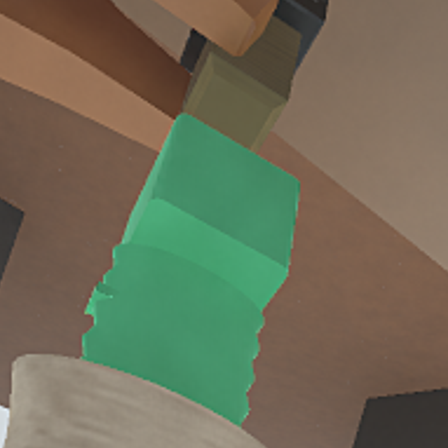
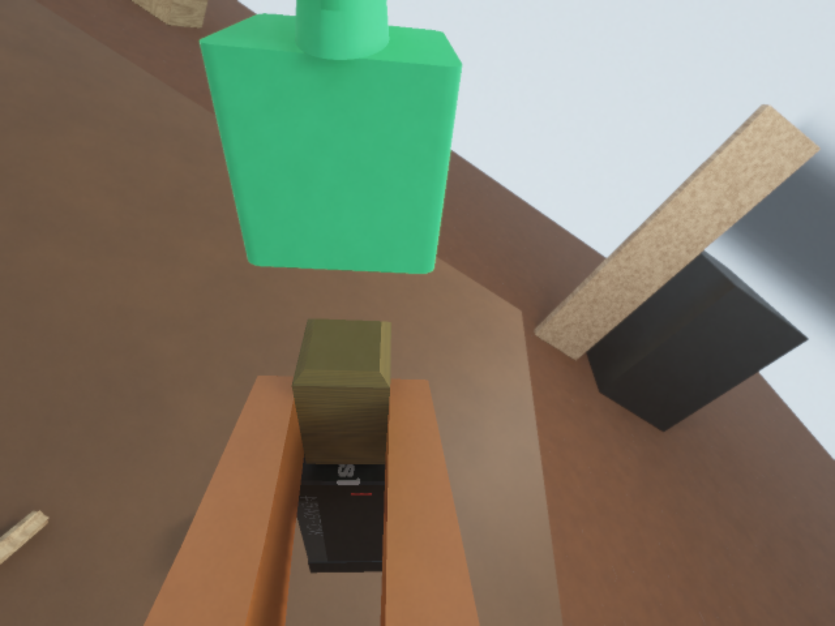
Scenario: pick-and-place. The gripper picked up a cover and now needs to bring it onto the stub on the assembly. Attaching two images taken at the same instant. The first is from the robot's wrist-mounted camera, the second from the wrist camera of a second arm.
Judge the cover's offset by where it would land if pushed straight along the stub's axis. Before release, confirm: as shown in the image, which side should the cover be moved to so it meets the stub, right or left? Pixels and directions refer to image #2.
Left
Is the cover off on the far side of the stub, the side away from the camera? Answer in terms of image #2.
Yes
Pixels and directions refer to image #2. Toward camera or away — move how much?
1.3 mm toward the camera.
